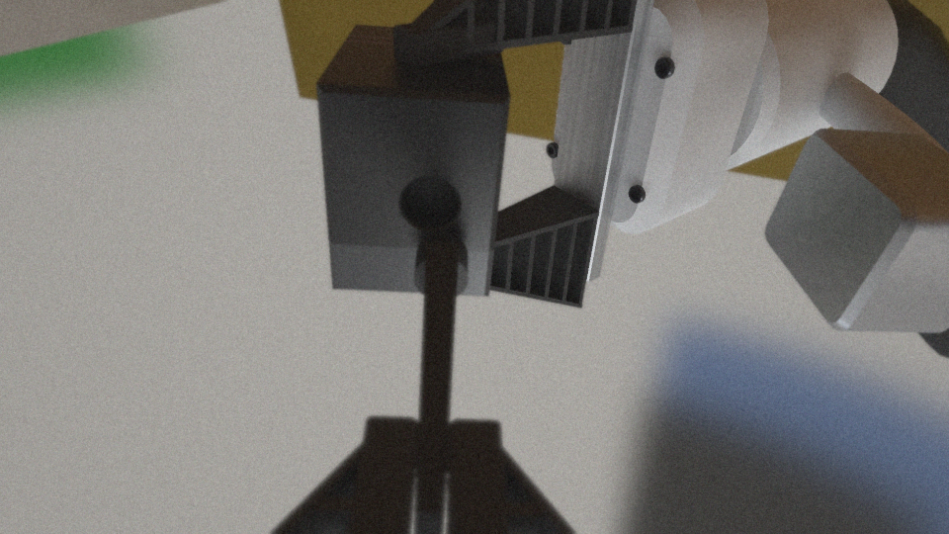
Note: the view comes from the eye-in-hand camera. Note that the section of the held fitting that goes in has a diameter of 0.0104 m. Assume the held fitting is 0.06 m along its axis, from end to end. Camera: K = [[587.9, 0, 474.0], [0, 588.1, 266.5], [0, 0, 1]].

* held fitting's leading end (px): (442, 253)
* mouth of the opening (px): (430, 204)
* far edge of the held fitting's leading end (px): (440, 273)
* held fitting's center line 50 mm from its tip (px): (432, 458)
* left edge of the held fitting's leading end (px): (417, 251)
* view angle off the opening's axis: 28 degrees
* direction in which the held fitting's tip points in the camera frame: [-0.02, -0.56, 0.83]
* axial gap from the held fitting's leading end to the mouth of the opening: 2.3 mm
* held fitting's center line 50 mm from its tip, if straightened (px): (432, 458)
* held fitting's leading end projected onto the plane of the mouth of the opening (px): (442, 247)

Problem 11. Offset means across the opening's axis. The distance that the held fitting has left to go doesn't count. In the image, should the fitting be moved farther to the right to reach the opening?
No

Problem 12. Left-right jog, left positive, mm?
3.1 mm

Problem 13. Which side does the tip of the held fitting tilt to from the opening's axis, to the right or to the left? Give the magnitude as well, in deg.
0 degrees

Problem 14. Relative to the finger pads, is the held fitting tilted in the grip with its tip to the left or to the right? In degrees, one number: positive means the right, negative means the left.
0

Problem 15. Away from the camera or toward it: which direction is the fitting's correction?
Toward the camera.

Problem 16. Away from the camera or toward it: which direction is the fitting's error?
Away from the camera.
